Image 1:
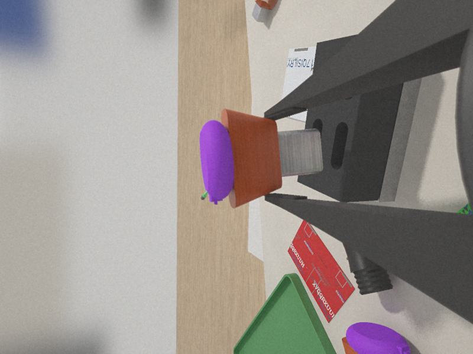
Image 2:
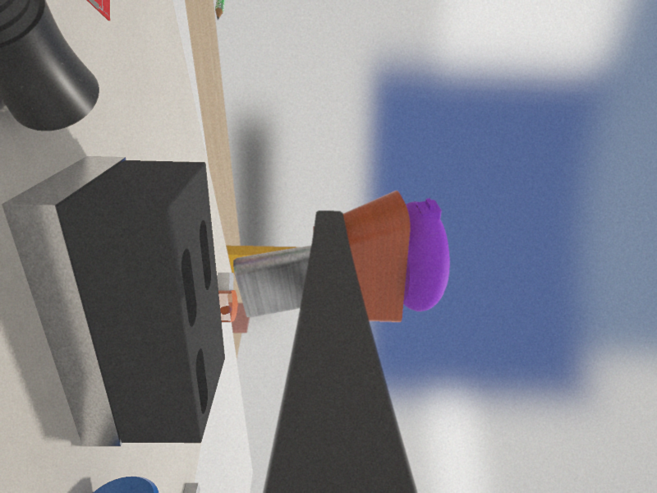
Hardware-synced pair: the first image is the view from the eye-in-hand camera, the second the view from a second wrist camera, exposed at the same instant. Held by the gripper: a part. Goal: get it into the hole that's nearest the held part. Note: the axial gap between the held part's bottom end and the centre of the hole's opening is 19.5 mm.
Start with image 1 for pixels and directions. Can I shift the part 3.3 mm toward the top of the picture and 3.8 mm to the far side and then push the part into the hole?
Not yet. Swing the part's back end 6° toward the top of the picture and 10° to the near side, pivoting on its tip. Turn it 14° clockwise, as seen from its back end. Then make that move, and slide it straight in.
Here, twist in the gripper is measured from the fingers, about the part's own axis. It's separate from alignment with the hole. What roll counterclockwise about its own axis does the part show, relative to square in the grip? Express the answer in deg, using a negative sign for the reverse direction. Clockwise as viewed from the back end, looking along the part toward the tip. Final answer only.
0
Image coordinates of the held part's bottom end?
(318, 150)
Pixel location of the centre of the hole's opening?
(339, 146)
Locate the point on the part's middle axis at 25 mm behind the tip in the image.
(281, 154)
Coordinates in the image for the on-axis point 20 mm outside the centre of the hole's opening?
(314, 145)
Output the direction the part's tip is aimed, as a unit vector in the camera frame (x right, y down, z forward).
[0.97, -0.10, 0.23]
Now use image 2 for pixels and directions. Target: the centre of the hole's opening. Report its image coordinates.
(189, 288)
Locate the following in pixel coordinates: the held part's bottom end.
(240, 289)
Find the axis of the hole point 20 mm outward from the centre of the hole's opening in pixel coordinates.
(244, 289)
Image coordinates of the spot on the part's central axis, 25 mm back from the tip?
(309, 277)
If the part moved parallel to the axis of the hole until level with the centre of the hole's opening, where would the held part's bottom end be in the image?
(185, 288)
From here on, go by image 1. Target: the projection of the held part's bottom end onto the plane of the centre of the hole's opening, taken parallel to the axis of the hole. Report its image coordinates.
(342, 151)
